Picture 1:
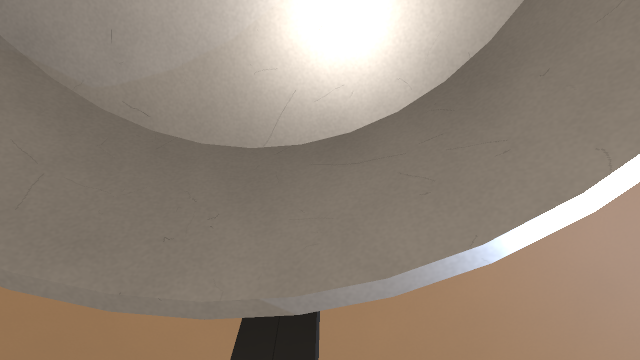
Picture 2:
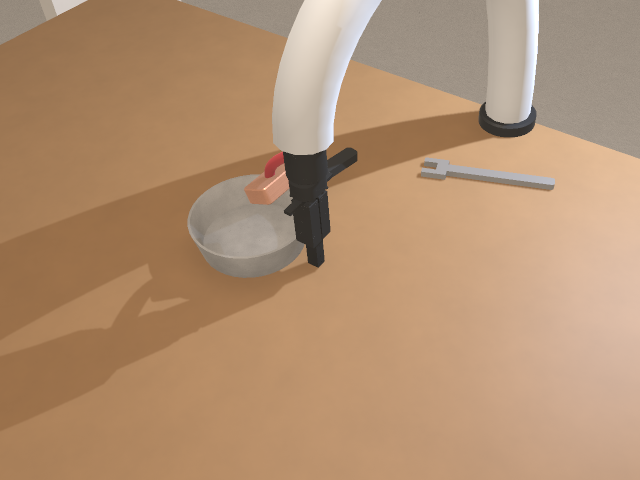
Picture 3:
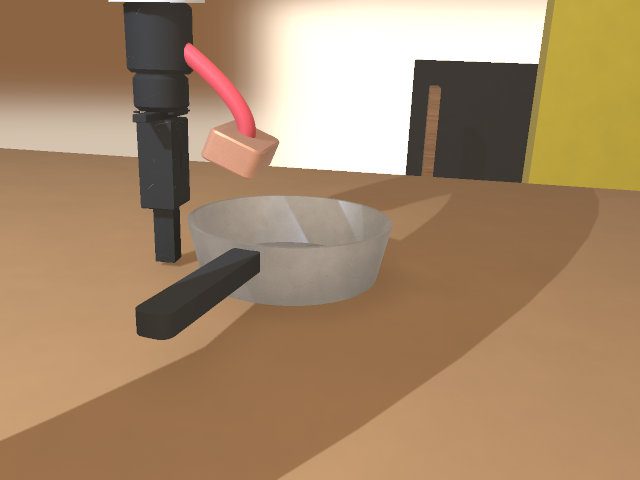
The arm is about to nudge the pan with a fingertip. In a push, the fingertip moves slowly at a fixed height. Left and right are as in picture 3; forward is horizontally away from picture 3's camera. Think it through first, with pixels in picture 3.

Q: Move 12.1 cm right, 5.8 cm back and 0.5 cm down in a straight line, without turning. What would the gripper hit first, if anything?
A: Path of the gripper's tip: [168, 259] to [307, 295]
Height above the table: 0.4 cm to 0.0 cm
After 0.9 cm, a finger hits the pan at [194, 210].
Answer: The pan
